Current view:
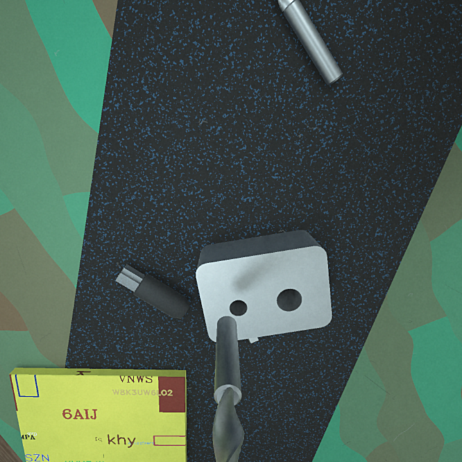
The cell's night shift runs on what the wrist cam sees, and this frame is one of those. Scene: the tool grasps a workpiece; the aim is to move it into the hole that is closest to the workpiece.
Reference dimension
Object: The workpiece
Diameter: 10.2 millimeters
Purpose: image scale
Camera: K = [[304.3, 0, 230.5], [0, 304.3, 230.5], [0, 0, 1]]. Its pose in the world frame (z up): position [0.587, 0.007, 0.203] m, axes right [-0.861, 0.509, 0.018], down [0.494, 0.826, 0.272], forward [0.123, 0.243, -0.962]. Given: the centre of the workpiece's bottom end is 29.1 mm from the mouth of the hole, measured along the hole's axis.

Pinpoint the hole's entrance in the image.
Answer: x=238, y=308
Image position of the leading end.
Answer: x=226, y=323
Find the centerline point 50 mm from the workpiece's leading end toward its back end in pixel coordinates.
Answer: x=227, y=401
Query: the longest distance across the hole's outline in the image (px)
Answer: 18 px
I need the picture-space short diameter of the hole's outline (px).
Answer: 16 px
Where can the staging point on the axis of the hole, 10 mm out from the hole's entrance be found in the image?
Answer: x=239, y=316
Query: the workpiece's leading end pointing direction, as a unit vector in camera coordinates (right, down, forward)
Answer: [-0.02, -0.27, 0.96]
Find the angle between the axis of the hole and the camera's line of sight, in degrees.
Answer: 30°
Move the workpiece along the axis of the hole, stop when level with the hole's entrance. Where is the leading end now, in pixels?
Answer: x=226, y=296
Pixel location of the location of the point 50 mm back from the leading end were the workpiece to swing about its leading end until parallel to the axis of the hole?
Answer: x=227, y=401
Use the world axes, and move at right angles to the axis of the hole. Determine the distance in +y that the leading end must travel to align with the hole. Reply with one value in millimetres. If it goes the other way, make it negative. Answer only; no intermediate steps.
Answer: 11
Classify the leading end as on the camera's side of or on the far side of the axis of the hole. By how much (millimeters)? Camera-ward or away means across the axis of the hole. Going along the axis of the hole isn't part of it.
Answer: Camera's side, 8 mm
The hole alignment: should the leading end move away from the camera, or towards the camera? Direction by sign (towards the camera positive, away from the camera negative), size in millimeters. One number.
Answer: -8
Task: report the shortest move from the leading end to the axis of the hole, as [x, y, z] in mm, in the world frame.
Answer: [-2.3, 10.6, 0.0]
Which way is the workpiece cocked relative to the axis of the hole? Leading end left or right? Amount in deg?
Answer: 0°
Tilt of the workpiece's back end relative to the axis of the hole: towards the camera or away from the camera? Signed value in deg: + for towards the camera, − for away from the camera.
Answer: 0
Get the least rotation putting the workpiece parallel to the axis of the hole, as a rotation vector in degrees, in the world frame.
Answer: [0, 0, 0]
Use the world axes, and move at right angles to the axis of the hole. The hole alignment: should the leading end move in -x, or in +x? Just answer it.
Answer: -x
